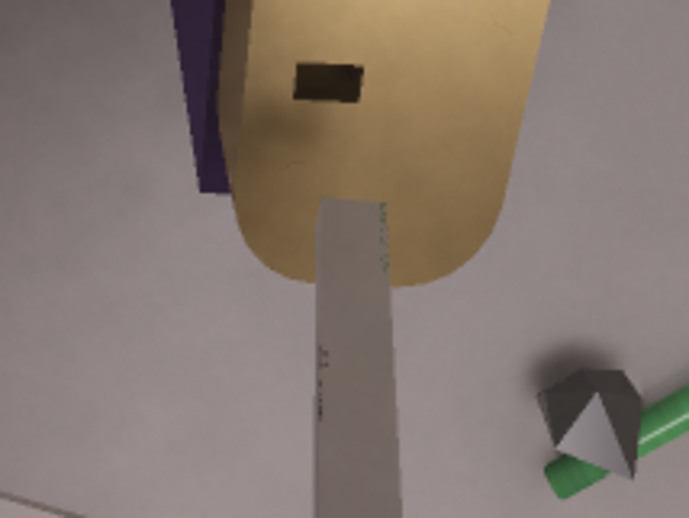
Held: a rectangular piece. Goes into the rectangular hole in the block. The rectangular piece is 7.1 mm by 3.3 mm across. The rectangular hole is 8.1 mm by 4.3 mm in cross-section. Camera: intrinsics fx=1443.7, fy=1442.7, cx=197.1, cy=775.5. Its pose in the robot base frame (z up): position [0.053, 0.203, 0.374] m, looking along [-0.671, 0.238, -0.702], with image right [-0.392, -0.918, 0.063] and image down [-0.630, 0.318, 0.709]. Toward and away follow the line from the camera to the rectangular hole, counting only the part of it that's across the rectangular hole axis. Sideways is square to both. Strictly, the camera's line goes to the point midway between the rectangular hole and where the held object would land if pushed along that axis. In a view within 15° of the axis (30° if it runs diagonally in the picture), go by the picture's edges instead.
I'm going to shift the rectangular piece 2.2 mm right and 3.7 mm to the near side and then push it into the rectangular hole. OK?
Not yet. Swing the rectangular piece's rear end 8° right, pivoting on its leading end. Then make that move, and push it straight in.

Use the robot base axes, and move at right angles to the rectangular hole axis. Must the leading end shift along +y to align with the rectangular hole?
no

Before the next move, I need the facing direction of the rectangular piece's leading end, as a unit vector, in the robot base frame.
[0.02, -0.14, -0.99]

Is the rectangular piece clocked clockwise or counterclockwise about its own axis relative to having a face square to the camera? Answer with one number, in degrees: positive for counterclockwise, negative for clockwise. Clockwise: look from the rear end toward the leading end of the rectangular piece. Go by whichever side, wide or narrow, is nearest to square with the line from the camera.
-10

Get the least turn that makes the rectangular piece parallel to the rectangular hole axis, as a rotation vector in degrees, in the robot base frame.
[8, 1, 0]

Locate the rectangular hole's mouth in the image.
(328, 82)

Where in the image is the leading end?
(350, 213)

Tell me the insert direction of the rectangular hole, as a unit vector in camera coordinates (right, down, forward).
[-0.06, -0.71, 0.70]

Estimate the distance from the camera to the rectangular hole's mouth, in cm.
19.3 cm

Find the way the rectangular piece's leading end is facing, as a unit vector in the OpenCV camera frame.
[0.06, -0.76, 0.65]

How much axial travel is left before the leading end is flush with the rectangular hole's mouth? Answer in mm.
26.4 mm

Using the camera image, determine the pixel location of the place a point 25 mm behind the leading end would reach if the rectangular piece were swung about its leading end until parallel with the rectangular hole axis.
(386, 325)
